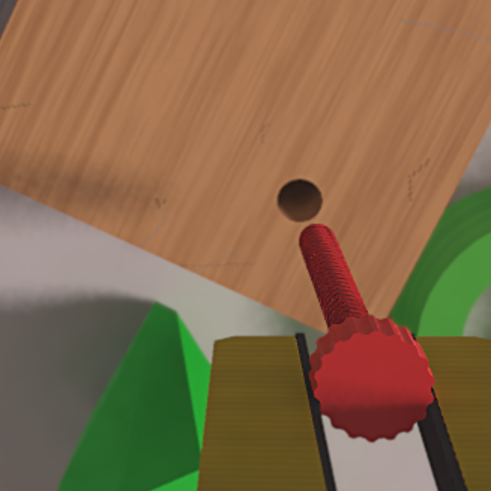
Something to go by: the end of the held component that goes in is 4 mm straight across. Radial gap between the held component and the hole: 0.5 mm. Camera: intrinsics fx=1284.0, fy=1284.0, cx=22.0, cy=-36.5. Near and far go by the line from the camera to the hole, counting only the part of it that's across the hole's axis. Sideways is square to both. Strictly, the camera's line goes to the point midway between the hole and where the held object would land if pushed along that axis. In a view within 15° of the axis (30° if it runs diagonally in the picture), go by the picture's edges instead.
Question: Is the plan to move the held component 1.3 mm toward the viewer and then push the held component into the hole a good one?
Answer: Yes. It's already straight, so go ahead.
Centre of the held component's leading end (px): [316, 240]
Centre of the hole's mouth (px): [299, 200]
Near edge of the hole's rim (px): [291, 180]
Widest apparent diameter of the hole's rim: 46 px
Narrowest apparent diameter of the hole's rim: 43 px
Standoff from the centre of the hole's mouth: 9.2 mm
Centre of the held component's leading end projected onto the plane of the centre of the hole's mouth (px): [305, 210]
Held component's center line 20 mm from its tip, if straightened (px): [347, 319]
